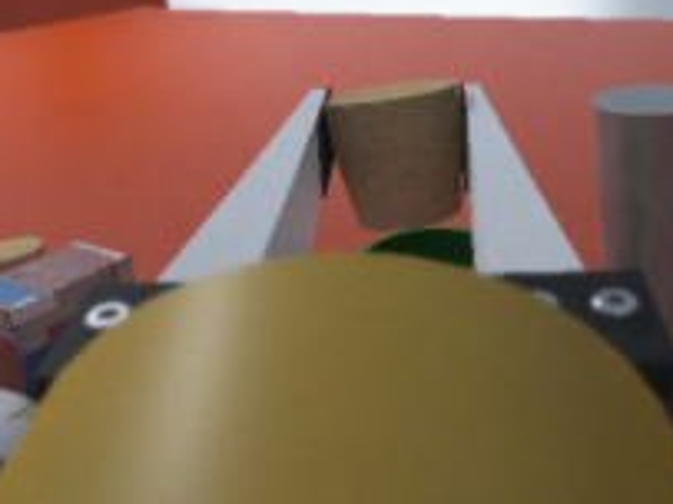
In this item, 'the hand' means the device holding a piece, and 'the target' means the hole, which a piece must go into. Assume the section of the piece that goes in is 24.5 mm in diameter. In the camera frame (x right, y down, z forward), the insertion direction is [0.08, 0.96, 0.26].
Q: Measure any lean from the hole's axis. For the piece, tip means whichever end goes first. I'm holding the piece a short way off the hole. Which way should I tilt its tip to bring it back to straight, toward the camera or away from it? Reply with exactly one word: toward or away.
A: away
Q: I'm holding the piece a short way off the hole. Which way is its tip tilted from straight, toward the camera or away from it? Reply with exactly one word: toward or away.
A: toward
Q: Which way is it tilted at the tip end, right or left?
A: right
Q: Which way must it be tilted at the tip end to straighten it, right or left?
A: left
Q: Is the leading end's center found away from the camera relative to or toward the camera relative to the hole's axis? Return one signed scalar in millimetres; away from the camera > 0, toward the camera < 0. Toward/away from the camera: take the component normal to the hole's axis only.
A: -1.8
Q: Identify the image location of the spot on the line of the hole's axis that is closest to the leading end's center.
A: (422, 210)
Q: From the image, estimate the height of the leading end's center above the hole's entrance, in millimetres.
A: 9.0 mm
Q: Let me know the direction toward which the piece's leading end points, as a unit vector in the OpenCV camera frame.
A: [0.14, 0.98, 0.15]
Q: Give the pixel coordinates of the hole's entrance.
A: (426, 253)
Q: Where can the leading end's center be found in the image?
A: (410, 215)
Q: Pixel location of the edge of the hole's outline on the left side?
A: (363, 259)
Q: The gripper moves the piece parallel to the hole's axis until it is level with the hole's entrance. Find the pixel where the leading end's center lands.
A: (414, 258)
